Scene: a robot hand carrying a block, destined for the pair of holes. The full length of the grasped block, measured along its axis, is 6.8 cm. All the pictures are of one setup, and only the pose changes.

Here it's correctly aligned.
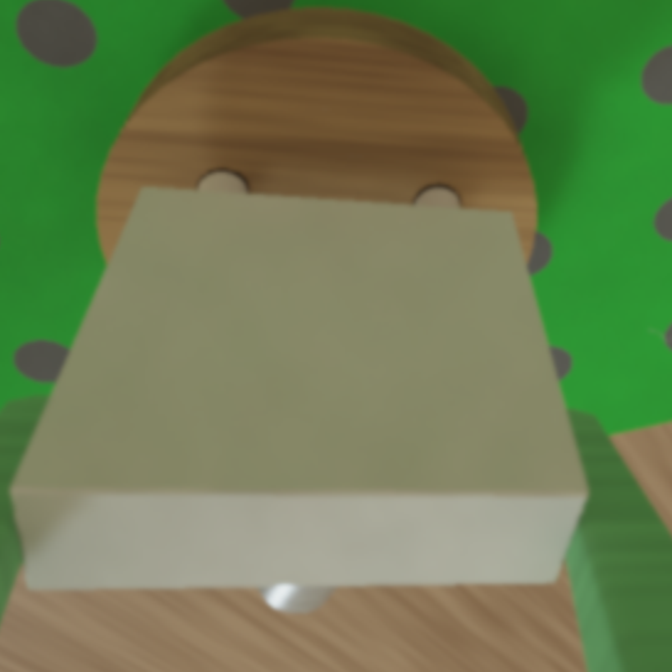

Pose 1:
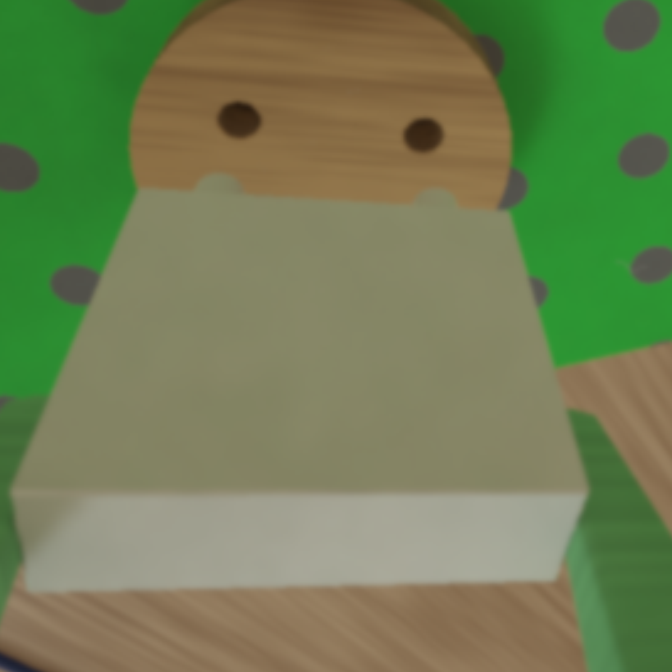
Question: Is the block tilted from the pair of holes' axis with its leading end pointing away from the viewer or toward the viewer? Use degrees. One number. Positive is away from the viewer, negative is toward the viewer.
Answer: 0
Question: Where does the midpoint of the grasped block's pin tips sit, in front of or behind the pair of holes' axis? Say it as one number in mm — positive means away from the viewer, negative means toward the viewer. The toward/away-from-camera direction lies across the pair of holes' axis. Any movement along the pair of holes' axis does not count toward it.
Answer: 0.0

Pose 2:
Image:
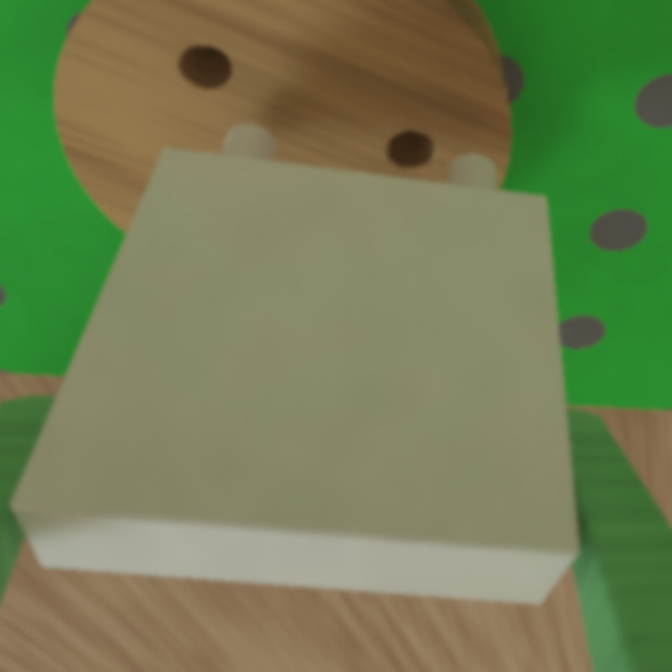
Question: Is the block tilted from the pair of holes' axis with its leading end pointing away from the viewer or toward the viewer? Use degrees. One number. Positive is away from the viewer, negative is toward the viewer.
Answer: -6
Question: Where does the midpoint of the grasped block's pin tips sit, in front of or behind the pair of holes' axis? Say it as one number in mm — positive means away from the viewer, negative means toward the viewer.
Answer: 4.1

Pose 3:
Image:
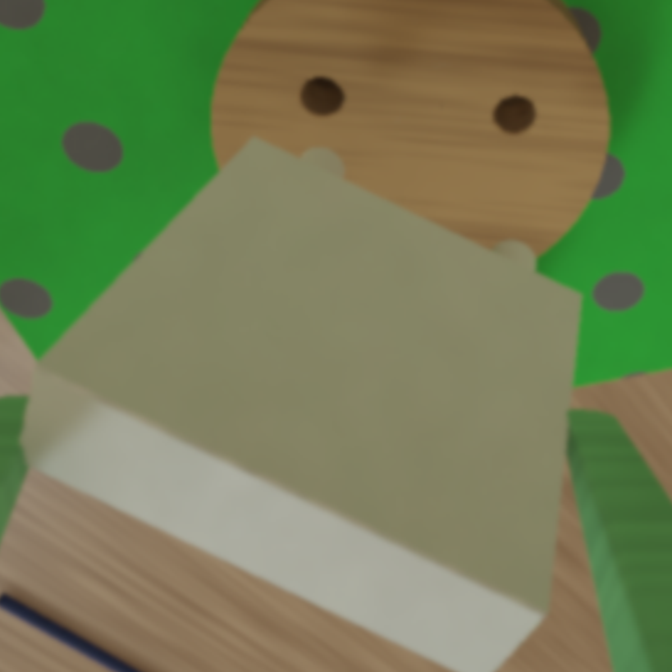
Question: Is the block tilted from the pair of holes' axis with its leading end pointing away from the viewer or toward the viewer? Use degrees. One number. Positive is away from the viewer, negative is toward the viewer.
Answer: 1
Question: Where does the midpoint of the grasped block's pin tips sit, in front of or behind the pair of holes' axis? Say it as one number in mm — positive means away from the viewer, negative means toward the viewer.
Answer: 11.6
